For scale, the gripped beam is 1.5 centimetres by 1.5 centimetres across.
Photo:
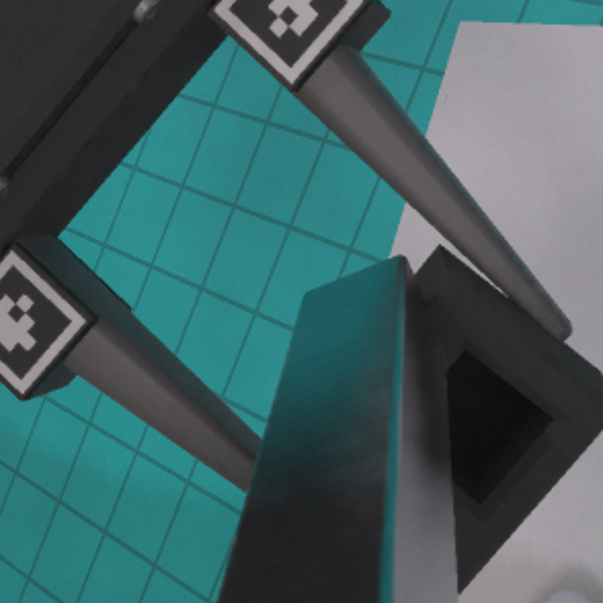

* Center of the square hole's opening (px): (473, 431)
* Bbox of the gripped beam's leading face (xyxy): [299, 252, 447, 394]
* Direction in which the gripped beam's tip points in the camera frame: [0.04, -0.33, 0.94]
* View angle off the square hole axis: 17°
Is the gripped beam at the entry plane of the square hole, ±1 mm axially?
Yes
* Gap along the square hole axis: 0.6 mm
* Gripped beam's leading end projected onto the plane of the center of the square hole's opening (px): (373, 323)
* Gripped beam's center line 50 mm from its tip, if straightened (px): (377, 432)
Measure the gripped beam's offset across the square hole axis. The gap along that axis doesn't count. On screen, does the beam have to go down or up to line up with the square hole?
Down
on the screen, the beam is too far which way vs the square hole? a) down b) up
b
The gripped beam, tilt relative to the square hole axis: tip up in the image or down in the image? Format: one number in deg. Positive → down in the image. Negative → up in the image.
-2
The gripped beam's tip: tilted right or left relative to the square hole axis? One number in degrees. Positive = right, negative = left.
2
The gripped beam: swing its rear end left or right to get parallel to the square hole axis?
Right
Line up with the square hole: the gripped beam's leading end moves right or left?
Right
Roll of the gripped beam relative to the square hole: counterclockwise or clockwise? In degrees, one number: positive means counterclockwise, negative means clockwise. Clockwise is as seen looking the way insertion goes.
-29
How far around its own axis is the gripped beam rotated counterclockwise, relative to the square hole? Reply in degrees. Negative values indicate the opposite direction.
-29
